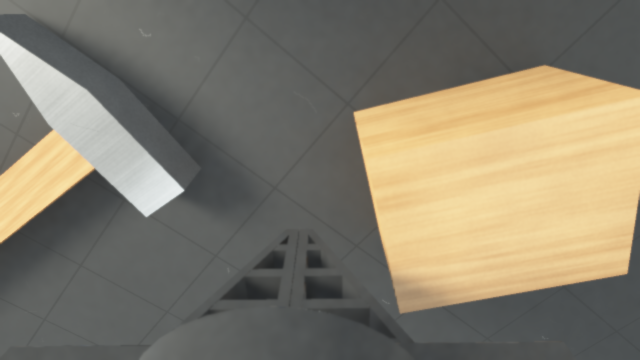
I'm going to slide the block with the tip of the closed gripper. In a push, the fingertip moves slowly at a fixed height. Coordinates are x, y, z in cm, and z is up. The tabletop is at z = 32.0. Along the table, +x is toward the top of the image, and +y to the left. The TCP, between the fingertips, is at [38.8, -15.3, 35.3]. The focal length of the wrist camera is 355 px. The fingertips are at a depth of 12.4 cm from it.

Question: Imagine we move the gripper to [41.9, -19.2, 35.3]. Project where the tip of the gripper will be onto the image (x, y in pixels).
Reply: [424, 163]

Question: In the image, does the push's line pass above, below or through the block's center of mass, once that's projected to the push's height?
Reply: Above it

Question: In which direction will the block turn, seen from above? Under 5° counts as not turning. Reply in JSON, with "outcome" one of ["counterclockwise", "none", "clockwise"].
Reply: {"outcome": "clockwise"}

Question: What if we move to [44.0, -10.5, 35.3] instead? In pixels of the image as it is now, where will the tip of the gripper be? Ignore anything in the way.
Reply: [129, 93]

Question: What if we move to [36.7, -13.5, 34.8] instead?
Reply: [257, 280]
